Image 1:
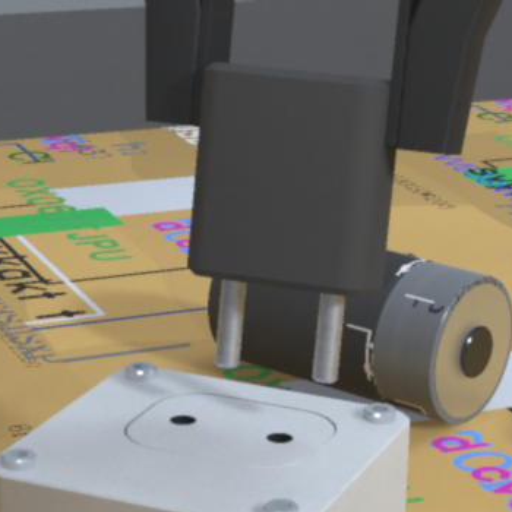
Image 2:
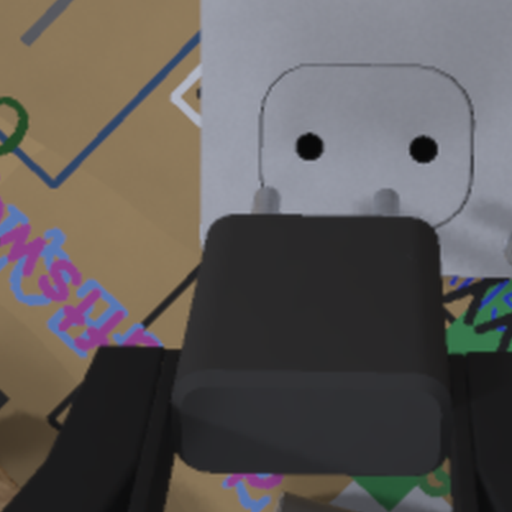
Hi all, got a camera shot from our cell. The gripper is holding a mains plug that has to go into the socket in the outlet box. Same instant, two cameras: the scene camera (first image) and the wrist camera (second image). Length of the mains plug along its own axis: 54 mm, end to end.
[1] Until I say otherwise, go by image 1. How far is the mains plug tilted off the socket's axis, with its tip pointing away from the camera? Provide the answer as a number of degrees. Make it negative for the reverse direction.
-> -13
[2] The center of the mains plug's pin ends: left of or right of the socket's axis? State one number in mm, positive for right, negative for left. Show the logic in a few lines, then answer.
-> Tip at (275, 373), socket at (230, 428)
Gap along the axis ≈ 9.8 mm
Pushed straight in, it lands at (273, 424)
Its miss has a component of 42.7 px right
Scale that way ≈ 5.56 px/mm
Offset = 42.7 / 5.56 = 7.7 mm
=> 7.7
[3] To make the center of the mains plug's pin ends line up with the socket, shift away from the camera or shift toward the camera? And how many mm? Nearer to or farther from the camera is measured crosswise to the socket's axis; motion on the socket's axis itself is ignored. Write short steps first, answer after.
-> Image 1: tip at (275, 373), socket at (230, 428)
Image 2: tip at (326, 197), socket at (366, 148)
Let g be the gap along the axis, d the offset away from image 1's camera, and s the offset to the right in image 1
s ≈ 7.7 mm
In image 1 it looks 10.0 mm out along the axis: 0.92 g + 0.39 d = 10.0
In image 2 it looks 8.3 mm out along the axis: 0.28 g + 0.86 d + 0.43 s = 8.3
Solving: g = 9.8 mm, d = 2.6 mm
=> toward, 2.6 mm
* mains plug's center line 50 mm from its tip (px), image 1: (302, 92)
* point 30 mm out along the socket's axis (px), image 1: (233, 269)
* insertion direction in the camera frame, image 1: [-0.04, 0.92, 0.38]
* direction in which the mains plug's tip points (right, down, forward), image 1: [-0.10, 0.98, 0.16]
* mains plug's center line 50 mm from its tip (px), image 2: (312, 411)
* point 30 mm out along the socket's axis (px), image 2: (361, 206)
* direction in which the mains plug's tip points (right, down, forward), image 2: [0.01, -0.34, 0.94]
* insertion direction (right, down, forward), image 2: [0.03, -0.11, 0.99]
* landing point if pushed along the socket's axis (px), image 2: (329, 179)
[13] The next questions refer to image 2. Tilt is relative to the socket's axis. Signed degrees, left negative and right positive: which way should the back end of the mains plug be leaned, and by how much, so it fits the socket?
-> -3°
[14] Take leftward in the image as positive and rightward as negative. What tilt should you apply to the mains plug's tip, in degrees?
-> -3°
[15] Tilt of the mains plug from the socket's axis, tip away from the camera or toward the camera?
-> toward
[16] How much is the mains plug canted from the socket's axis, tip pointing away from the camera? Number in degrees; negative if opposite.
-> -13
